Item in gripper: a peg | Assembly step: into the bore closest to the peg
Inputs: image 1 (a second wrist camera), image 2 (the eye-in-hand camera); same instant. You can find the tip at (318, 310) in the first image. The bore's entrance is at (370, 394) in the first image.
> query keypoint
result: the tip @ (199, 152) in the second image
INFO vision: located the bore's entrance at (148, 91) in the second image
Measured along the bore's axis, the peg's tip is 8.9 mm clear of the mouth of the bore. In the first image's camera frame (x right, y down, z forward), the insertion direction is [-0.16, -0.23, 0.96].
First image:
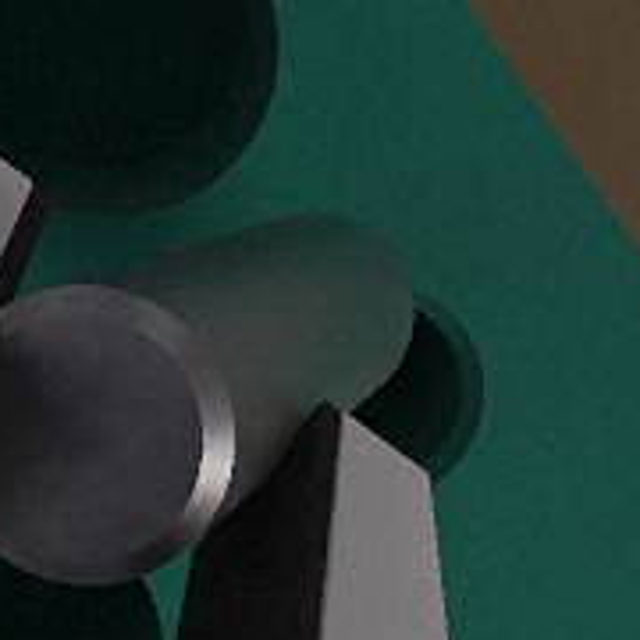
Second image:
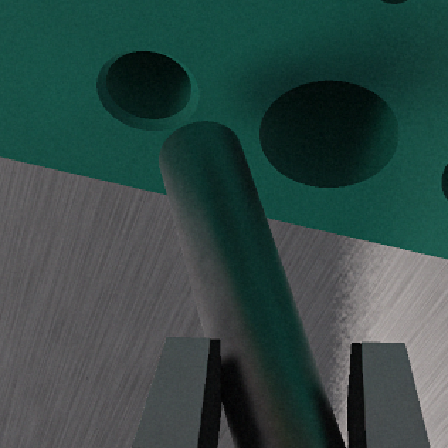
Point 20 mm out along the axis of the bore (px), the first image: (413, 466)
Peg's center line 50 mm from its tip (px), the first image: (141, 405)
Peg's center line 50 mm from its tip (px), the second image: (281, 422)
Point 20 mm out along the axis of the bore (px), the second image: (133, 190)
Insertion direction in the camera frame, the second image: [0.01, -0.81, 0.59]
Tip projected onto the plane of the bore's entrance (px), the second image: (203, 109)
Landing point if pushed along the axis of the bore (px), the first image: (303, 285)
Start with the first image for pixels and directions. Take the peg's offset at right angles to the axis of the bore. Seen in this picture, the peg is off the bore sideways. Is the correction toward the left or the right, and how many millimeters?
Toward the right, 4.2 mm
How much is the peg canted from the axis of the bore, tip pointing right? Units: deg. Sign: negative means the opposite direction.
15
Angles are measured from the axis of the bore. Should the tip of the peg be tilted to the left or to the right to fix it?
The tip should be tilted to the left.
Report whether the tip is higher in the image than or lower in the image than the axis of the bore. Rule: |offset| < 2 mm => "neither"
Higher
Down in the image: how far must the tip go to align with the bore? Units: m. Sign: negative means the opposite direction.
0.0072
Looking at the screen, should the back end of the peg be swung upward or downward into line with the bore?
downward
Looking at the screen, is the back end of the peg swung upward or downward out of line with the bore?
upward
